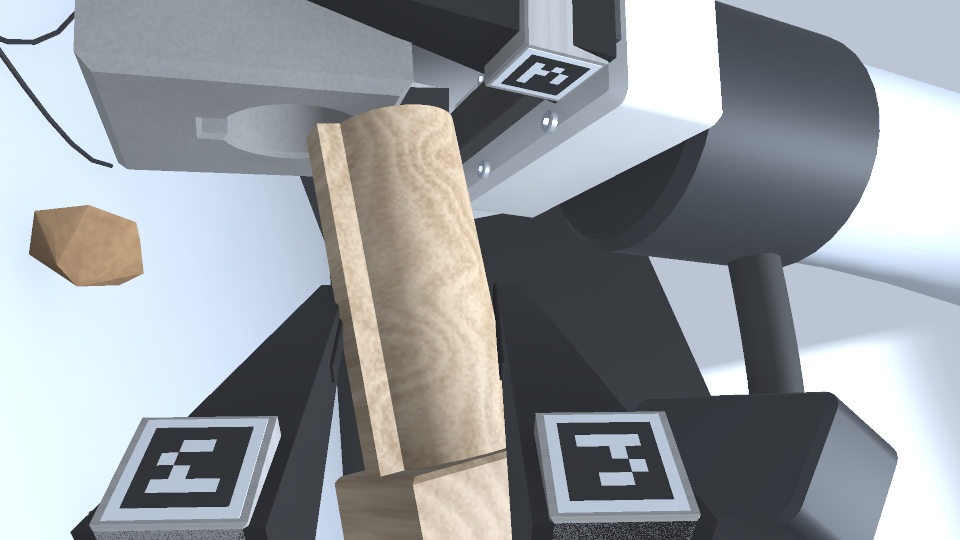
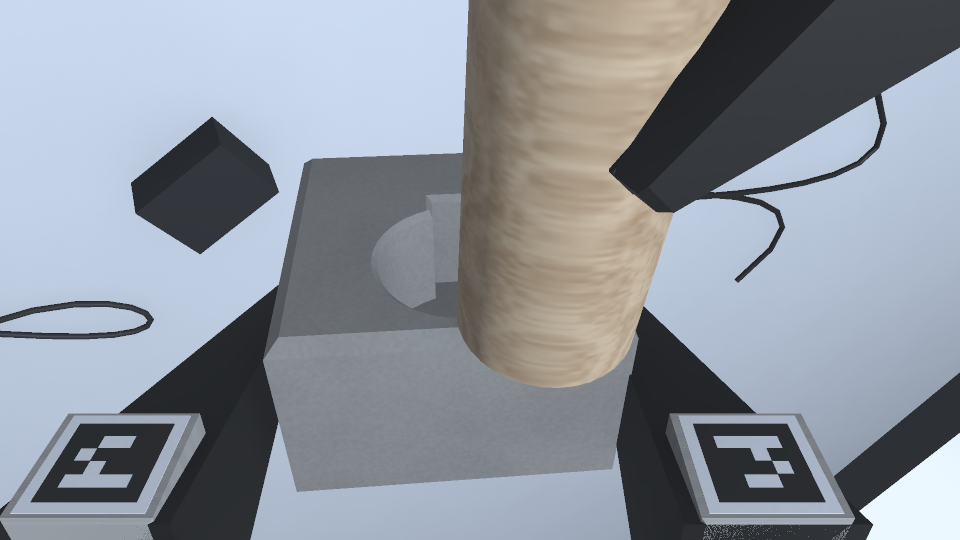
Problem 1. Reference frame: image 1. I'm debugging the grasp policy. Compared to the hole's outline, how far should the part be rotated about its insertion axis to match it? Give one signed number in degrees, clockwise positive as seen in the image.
-11.3°

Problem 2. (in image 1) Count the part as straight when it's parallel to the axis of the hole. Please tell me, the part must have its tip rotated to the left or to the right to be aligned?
To the right.

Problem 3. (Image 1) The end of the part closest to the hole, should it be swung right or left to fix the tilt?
It should be swung right.

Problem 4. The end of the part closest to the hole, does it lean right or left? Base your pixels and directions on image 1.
It leans left.

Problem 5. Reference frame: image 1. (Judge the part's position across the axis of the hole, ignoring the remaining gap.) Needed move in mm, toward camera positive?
-7.1 mm

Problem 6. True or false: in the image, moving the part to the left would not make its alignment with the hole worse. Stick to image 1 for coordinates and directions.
True

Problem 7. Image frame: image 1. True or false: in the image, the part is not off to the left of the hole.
True
